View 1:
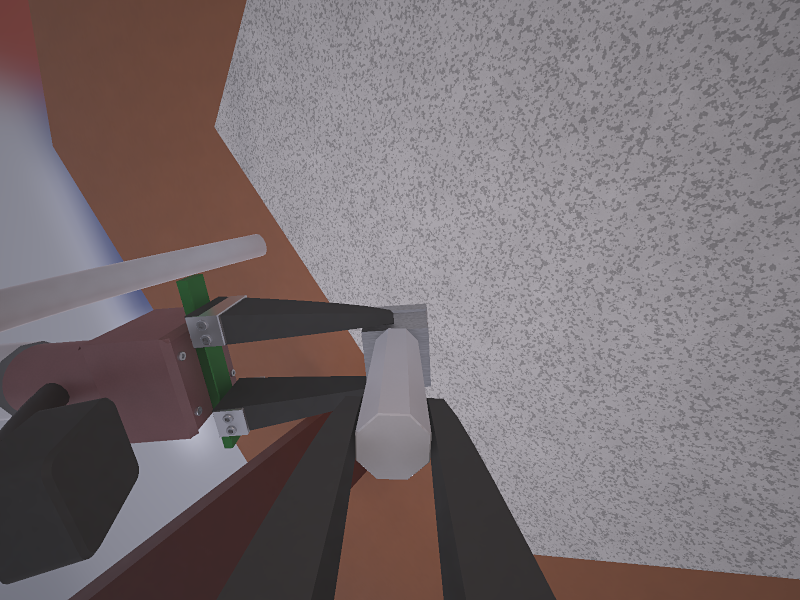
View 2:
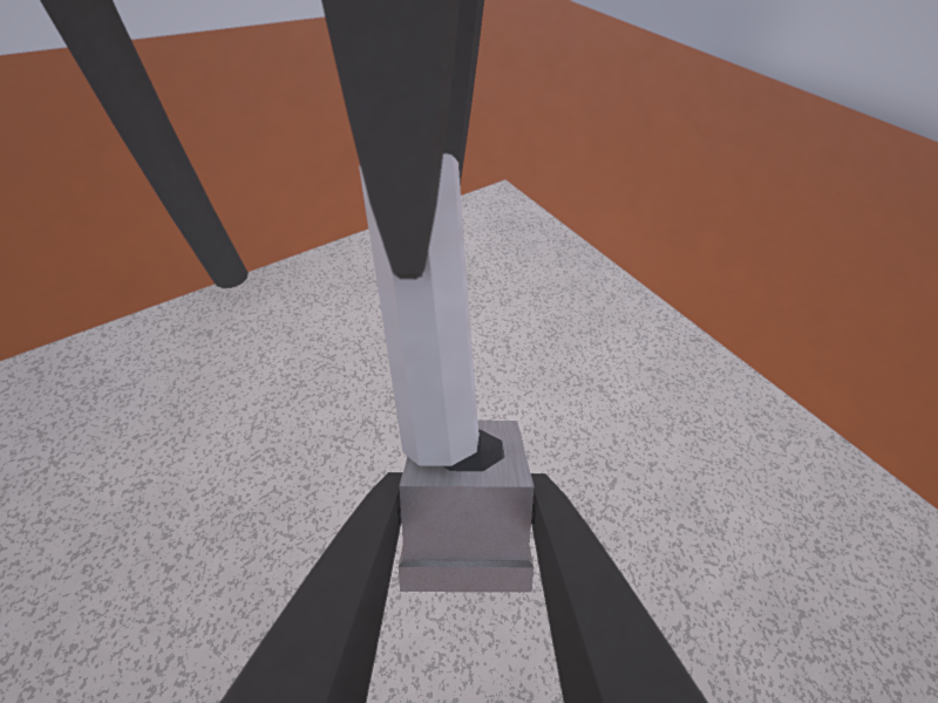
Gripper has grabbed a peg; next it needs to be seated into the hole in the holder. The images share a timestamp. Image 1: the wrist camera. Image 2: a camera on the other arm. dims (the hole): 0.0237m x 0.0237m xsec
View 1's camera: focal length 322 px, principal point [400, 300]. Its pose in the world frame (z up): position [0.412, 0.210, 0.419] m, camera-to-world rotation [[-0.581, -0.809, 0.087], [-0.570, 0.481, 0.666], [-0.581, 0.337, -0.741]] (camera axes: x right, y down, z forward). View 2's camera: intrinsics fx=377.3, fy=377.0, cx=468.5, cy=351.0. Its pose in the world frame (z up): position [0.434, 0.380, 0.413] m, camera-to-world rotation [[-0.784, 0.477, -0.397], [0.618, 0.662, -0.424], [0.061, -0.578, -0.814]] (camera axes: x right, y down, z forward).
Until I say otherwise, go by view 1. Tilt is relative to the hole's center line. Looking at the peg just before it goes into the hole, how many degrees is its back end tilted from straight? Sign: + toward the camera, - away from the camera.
+5°
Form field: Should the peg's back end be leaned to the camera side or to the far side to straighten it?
The back end should be leaned 5° to the far side.
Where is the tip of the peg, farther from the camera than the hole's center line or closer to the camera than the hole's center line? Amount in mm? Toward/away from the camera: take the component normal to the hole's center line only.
8.1 mm closer
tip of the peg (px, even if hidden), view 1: [396, 348]
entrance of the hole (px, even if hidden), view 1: [397, 360]
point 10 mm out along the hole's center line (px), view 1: [396, 369]
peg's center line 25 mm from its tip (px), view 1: [395, 367]
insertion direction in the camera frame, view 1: [0.00, -0.31, 0.95]
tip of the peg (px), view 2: [441, 444]
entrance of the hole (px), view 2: [466, 448]
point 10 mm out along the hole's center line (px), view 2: [467, 421]
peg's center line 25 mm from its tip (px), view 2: [433, 373]
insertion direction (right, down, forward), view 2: [-0.01, 0.95, 0.32]
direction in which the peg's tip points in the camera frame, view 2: [0.07, 0.95, 0.32]
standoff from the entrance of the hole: 1.1 mm
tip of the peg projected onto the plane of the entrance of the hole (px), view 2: [441, 447]
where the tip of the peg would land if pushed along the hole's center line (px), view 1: [396, 347]
